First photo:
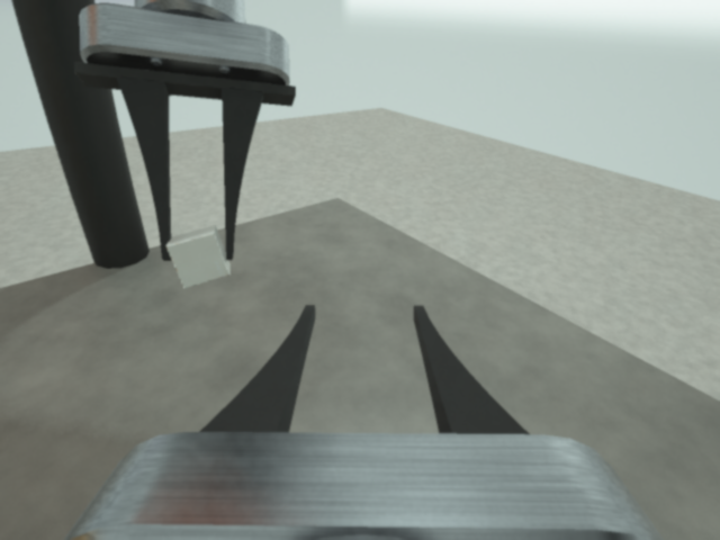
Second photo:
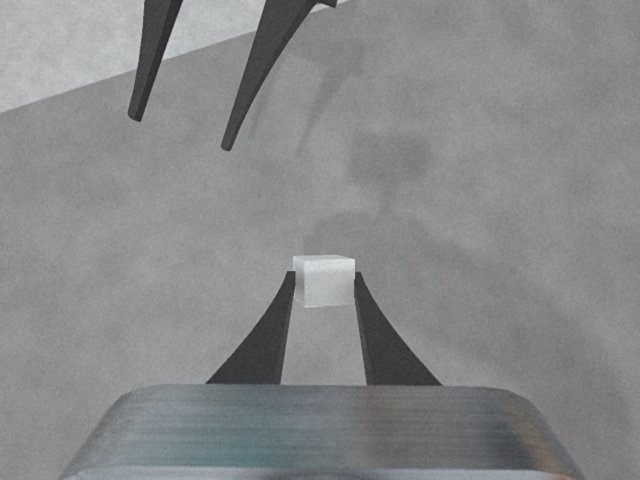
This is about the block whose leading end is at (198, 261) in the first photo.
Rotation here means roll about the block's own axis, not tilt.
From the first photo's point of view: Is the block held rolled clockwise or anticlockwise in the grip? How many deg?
17° anticlockwise
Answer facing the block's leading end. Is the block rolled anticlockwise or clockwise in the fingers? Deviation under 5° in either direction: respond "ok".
anticlockwise
